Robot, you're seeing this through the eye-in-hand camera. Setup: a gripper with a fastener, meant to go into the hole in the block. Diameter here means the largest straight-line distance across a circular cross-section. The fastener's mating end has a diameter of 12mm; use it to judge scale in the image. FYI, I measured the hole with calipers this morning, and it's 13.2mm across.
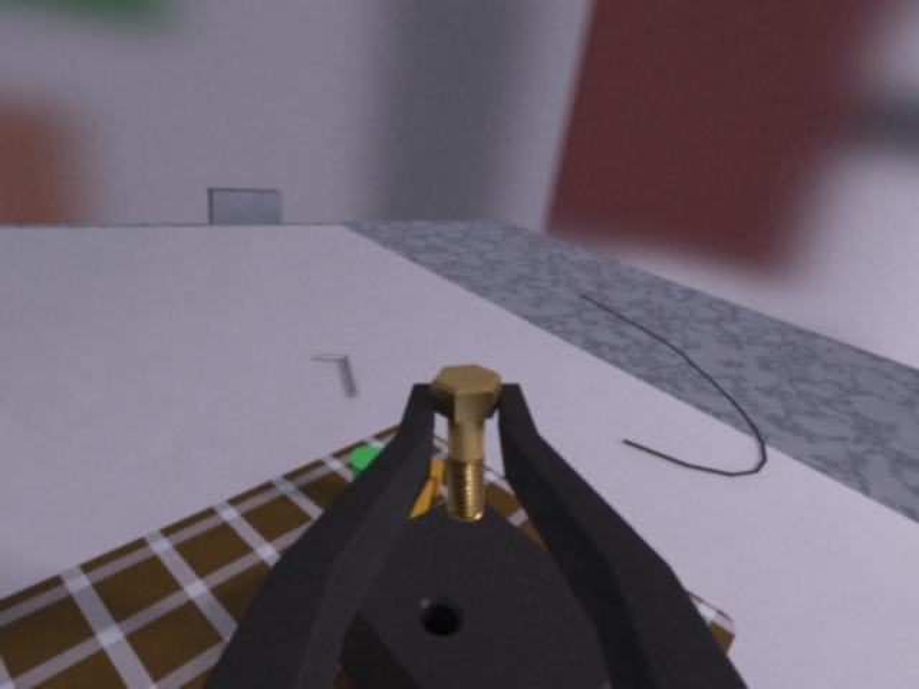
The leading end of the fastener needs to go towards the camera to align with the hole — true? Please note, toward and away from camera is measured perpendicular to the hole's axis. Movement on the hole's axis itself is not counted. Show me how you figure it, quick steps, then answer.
Tip at [465, 510], hole at [440, 615]
Gap along the axis ≈ 43.2 mm
Pushed straight in, it lands at [447, 606]
Its miss has a component of 10.2 px away from the camera
Scale that way ≈ 2.36 px/mm
Offset = 10.2 / 2.36 = 4.3 mm
So: yes
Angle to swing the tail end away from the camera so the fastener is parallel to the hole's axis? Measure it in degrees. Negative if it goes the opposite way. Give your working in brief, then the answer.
Tip at [465, 510]
30 mm back along its center line: [466, 429]
If it were straight, that would be at [480, 432]
The difference has a component of 1.0 px away from the camera
At about 1.74 px/mm, that's 1.0 / 1.74 = 0.6 mm
Its tail end leans asin(0.6 / 30) = 1° that way, so its tip points towards the camera
So: -1
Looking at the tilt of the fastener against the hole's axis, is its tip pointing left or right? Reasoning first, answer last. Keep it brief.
Tip at [465, 510]
30 mm back along its center line: [466, 429]
If it were straight, that would be at [480, 432]
The difference has a component of 14.9 px left
At about 3.29 px/mm, that's 14.9 / 3.29 = 4.5 mm
Its tail end leans asin(4.5 / 30) = 9° that way, so its tip points right
So: right
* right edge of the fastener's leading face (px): [483, 511]
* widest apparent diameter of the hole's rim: 38 px
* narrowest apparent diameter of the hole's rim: 32 px
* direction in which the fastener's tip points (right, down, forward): [0.00, 0.93, 0.36]
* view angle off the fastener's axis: 52°
